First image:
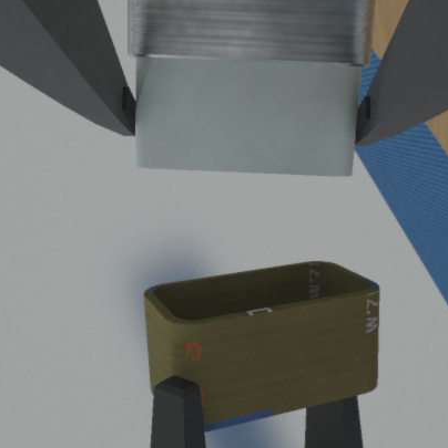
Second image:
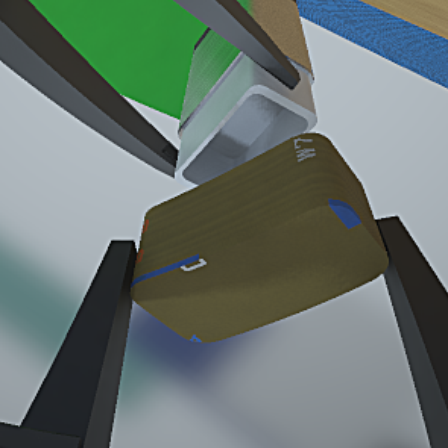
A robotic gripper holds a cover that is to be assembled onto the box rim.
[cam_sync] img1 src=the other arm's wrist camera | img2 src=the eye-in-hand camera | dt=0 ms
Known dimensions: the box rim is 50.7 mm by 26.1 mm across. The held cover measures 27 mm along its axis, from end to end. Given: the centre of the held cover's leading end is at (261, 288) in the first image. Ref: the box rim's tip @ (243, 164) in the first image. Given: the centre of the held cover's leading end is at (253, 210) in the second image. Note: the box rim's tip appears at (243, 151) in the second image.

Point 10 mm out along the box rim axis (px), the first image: (241, 204)
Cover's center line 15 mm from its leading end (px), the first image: (262, 341)
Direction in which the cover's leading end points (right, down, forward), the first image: [-0.03, -0.97, -0.26]
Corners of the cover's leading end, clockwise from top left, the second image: (134, 214), (317, 122), (371, 196), (200, 275)
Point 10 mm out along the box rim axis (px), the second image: (242, 171)
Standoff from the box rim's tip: 31.7 mm
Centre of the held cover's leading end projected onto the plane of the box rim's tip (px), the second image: (253, 140)
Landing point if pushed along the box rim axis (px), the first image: (267, 166)
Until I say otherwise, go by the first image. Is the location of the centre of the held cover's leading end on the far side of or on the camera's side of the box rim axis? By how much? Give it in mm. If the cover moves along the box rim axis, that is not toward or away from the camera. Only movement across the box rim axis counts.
0.0 mm
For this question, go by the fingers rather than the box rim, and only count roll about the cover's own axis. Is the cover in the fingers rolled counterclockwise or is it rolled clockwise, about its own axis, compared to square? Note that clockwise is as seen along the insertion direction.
Counterclockwise
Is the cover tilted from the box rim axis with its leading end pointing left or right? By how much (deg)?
4° left
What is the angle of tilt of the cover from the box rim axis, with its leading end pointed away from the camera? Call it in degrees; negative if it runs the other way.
0
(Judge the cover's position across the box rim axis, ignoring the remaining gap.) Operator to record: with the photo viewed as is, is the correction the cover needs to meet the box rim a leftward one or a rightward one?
Leftward
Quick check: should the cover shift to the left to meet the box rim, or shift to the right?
It should shift to the left.
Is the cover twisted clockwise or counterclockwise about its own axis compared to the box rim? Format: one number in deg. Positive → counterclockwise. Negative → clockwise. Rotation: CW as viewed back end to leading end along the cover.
-23
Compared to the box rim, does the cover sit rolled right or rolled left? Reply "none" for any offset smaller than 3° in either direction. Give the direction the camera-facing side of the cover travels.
Right
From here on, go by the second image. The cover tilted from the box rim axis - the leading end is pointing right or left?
Left
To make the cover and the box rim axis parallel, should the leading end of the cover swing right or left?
Right
